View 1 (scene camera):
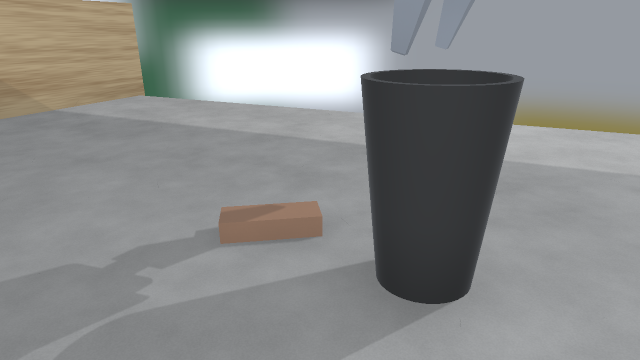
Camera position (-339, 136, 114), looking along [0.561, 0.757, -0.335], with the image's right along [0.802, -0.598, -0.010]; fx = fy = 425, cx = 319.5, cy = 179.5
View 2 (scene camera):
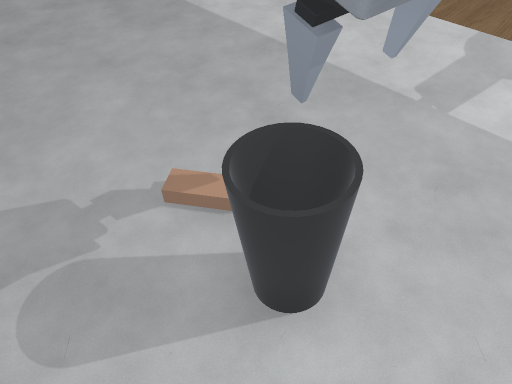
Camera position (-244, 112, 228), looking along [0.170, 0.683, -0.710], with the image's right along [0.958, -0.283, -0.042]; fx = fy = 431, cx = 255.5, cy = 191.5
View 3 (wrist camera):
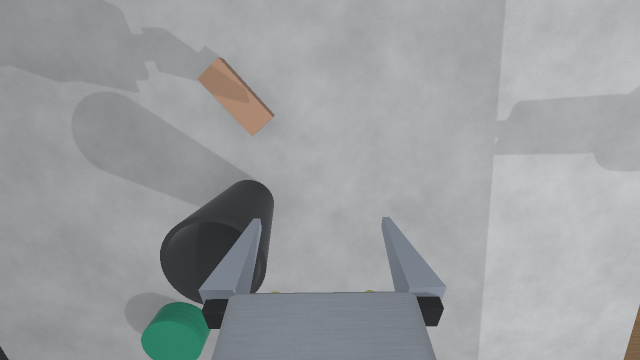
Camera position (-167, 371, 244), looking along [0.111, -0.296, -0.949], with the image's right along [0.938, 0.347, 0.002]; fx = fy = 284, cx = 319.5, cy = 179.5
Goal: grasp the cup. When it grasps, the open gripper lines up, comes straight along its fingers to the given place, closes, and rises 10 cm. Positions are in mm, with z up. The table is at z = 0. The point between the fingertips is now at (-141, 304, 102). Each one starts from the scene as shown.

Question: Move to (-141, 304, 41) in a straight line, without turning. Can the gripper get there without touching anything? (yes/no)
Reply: no

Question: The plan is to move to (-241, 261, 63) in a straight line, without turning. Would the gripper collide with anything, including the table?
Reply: Yes.

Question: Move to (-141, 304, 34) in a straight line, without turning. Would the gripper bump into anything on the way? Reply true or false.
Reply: true
